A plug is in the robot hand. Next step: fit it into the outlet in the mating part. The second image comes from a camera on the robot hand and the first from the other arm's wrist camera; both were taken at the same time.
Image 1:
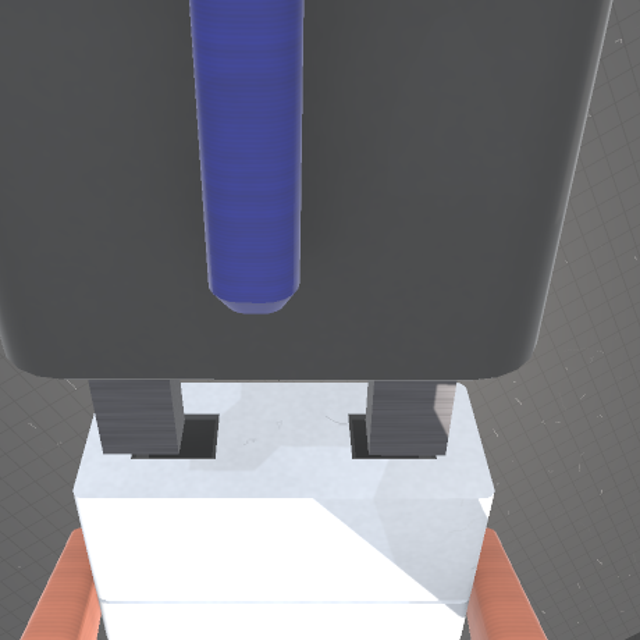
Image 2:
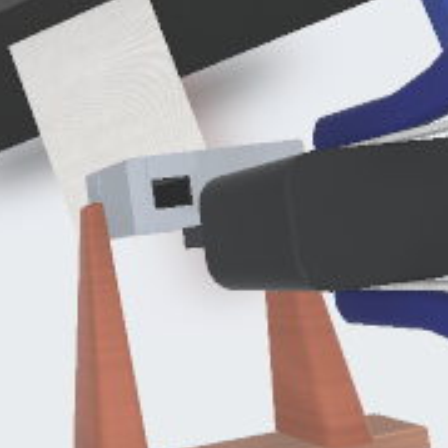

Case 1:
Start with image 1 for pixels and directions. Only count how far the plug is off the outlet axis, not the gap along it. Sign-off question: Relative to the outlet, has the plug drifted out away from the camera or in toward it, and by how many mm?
In toward the camera, 9.7 mm
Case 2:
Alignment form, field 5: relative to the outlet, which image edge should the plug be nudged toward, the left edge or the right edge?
Right edge
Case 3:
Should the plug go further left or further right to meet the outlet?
right
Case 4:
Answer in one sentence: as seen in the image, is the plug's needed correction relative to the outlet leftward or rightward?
Its needed correction is rightward.
